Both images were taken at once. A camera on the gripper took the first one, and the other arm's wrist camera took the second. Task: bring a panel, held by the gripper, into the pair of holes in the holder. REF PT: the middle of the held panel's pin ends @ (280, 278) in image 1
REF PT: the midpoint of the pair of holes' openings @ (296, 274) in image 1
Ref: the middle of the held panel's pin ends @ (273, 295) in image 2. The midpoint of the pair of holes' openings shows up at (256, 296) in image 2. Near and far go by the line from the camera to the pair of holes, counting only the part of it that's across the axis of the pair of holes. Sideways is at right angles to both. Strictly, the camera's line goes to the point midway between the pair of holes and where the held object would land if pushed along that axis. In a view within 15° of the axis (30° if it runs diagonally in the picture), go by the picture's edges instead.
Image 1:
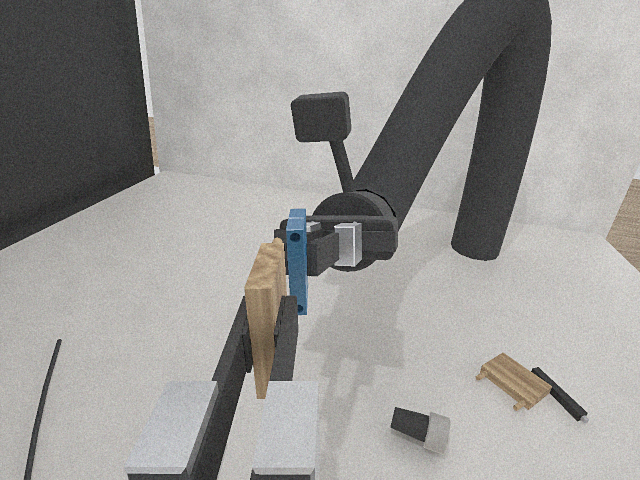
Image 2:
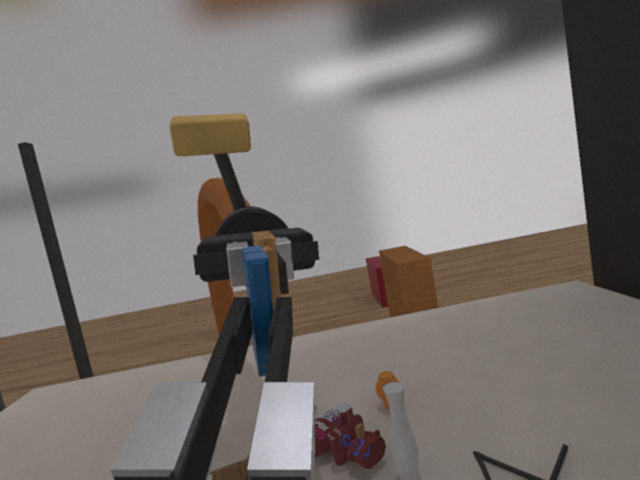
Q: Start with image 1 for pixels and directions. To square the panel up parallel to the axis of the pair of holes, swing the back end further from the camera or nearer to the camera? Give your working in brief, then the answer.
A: Leading end at (280, 278)
50 mm back along its center line: (264, 342)
If it were straight, that would be at (268, 339)
The difference has a component of 3.1 px further from the camera
At about 2.06 px/mm, that's 3.1 / 2.06 = 1.5 mm
Its back end leans asin(1.5 / 50) = 2° that way, so its leading end points nearer to the camera
=> nearer
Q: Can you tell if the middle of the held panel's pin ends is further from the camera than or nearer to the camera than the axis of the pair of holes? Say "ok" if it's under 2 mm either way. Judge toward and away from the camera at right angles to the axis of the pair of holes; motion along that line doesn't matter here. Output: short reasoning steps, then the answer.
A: Image 1: leading end at (280, 278), pair of holes at (296, 274)
Image 2: leading end at (273, 295), pair of holes at (256, 296)
Let g be the gap along the axis, d the offset away from image 1's camera, and s the offset to the right in image 1
s ≈ -8.2 mm
In image 1 it looks 2.8 mm out along the axis: 0.48 g + 0.88 d + 0.04 s = 2.8
In image 2 it looks -2.3 mm out along the axis: 0.29 g - 0.96 d + 0.02 s = -2.3
Solving: g = 1.6 mm, d = 2.7 mm
=> further
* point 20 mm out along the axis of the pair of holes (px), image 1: (294, 294)
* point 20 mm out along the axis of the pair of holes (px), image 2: (252, 286)
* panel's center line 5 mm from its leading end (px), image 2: (272, 292)
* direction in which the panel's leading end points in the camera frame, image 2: [0.23, 0.10, -0.97]
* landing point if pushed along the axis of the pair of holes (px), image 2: (273, 296)
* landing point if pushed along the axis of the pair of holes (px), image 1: (280, 276)
